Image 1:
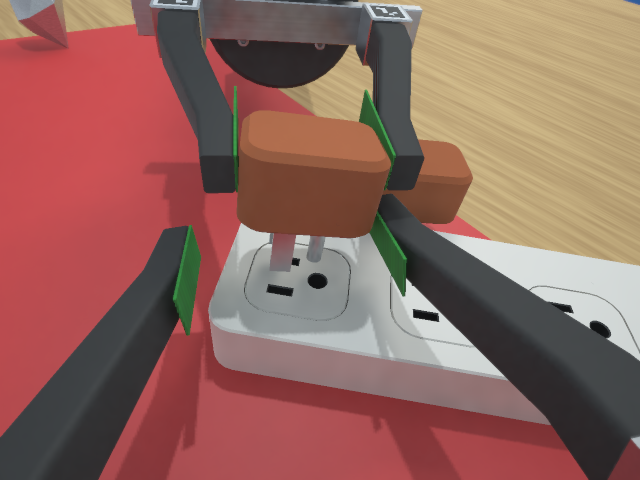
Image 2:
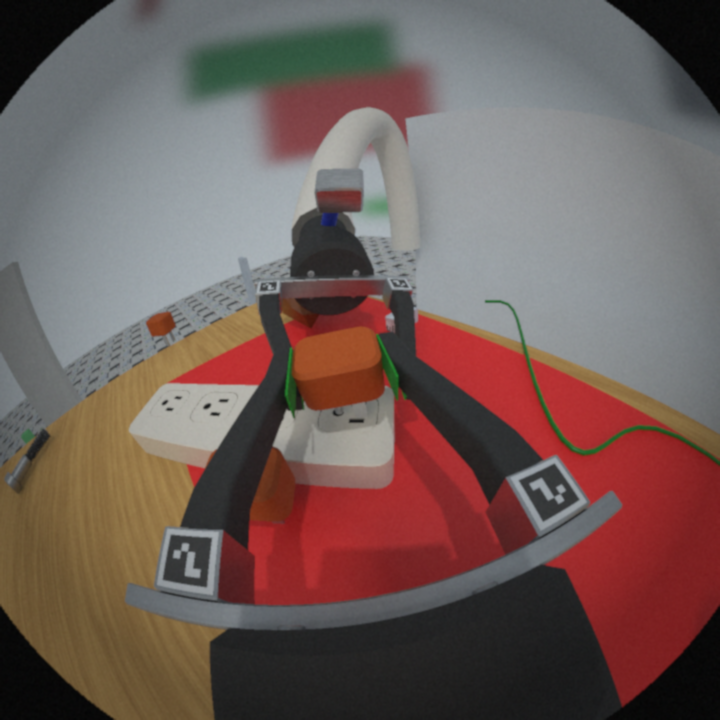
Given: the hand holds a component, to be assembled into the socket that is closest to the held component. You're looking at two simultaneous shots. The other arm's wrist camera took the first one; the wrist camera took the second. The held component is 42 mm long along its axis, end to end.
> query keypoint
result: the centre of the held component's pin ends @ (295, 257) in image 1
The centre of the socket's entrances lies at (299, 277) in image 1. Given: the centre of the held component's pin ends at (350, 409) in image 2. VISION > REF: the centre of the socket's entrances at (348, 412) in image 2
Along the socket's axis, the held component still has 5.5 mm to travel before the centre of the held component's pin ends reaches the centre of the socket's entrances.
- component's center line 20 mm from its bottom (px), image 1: (304, 205)
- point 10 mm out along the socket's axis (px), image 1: (302, 256)
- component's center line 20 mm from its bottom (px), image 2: (343, 383)
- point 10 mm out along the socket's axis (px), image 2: (346, 399)
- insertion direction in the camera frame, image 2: [0.10, 0.82, 0.57]
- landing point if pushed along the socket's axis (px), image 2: (352, 416)
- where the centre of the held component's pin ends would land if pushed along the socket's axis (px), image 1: (293, 269)
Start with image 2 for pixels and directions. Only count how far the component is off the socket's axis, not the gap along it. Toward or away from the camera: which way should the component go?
Away from the camera
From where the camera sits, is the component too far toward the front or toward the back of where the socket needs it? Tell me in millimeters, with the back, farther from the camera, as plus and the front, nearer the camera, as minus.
-4 mm
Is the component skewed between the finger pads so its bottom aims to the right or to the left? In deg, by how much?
5.1° right
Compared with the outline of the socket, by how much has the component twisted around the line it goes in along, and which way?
Anticlockwise, 12.2°.
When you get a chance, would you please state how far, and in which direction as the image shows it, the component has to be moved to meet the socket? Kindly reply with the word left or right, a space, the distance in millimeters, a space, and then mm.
left 1 mm
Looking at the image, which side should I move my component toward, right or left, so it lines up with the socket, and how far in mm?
Left, 1 mm
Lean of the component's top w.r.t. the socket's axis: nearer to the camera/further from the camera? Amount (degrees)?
6.7° nearer
